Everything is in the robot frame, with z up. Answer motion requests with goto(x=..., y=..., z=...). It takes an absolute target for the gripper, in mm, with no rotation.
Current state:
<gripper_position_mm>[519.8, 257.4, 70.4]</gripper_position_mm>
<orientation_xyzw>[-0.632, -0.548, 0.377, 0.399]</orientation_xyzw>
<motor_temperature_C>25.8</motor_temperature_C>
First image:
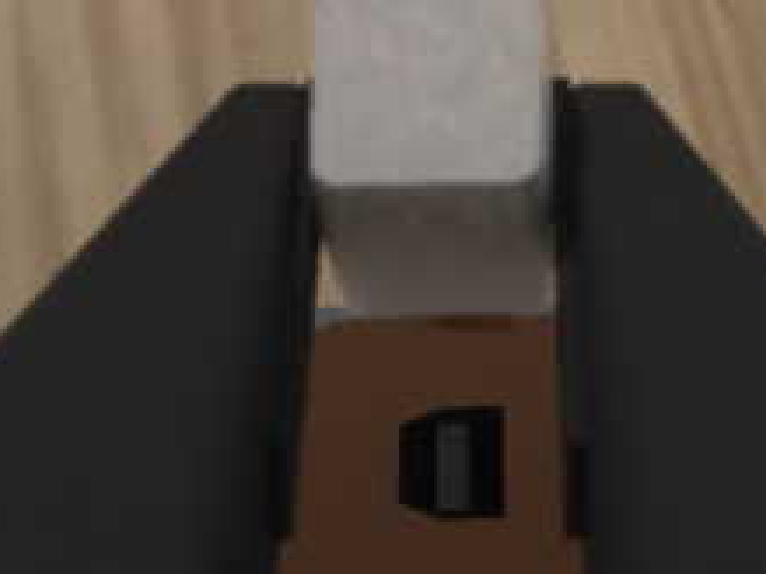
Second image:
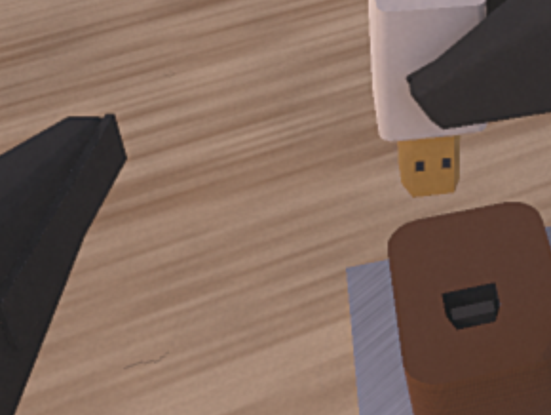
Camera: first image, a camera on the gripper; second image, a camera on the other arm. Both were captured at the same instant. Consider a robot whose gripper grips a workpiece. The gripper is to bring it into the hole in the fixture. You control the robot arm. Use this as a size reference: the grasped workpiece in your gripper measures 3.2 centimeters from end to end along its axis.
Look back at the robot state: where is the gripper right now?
[519.8, 257.4, 70.4]

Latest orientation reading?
[-0.632, -0.548, 0.377, 0.399]
